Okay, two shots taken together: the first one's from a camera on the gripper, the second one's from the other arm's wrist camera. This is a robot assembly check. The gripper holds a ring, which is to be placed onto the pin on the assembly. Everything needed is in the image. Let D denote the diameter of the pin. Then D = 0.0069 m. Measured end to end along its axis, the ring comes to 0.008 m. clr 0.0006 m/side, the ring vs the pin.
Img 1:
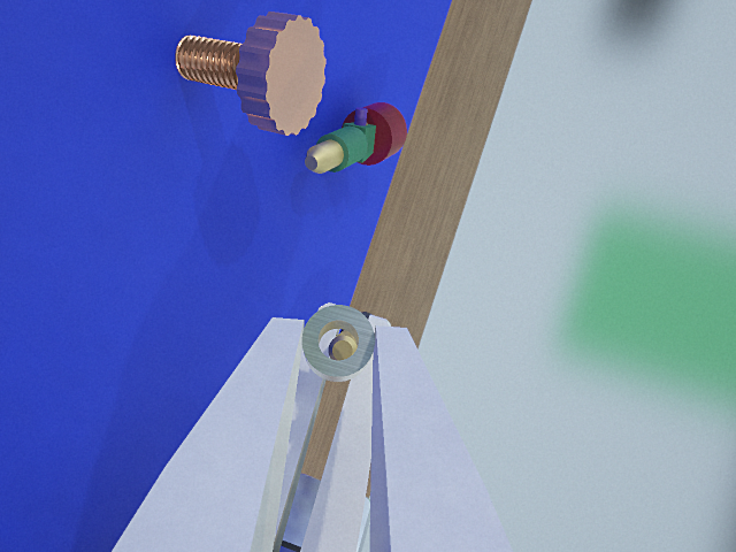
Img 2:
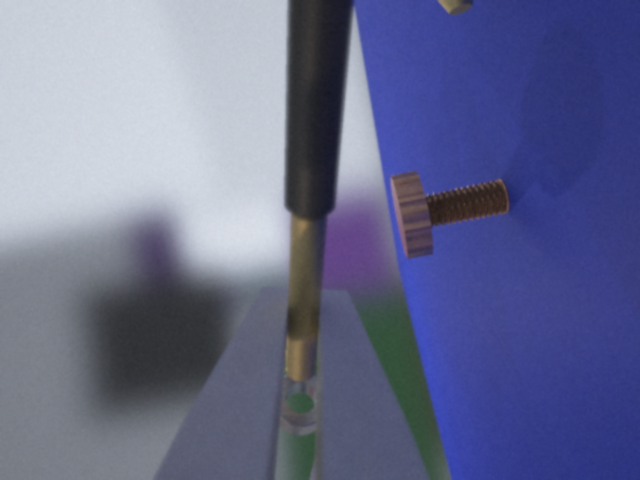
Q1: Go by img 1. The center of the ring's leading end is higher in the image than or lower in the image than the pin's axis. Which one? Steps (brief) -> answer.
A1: Leading end at (337, 347), pin at (342, 350)
Gap along the axis ≈ 11.9 mm
Pushed straight on, it lands at (342, 342)
Its miss has a component of 8.4 px toward the top of the picture
Scale that way ≈ 4.31 px/mm
Offset = 8.4 / 4.31 = 1.9 mm
Answer: higher
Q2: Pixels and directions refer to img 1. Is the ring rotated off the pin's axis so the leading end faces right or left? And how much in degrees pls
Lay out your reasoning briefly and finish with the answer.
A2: Leading end at (337, 347)
10 mm back along its center line: (338, 337)
If it were straight, that would be at (333, 352)
The difference has a component of 5.4 px right
At about 5.16 px/mm, that's 5.4 / 5.16 = 1.0 mm
Its tail end leans asin(1.0 / 10) = 6° that way, so its leading end points left
Answer: left, 6°
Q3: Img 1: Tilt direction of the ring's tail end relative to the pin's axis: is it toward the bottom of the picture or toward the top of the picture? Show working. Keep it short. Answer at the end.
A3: Leading end at (337, 347)
10 mm back along its center line: (338, 337)
If it were straight, that would be at (333, 352)
The difference has a component of 14.9 px toward the top of the picture
At about 5.2 px/mm, that's 14.9 / 5.2 = 2.9 mm
Its tail end leans asin(2.9 / 10) = 17° that way, so its leading end points toward the bottom of the picture
Answer: up
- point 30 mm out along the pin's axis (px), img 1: (328, 368)
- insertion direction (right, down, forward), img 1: [0.05, 0.04, 1.00]
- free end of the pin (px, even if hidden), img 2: (300, 372)
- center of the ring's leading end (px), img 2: (301, 397)
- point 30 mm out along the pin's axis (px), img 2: (296, 444)
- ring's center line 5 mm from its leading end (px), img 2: (300, 404)
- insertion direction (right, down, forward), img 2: [0.05, -0.82, -0.57]
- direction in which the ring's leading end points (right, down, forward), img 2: [0.06, -0.61, -0.79]
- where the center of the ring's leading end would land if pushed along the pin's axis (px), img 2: (302, 366)
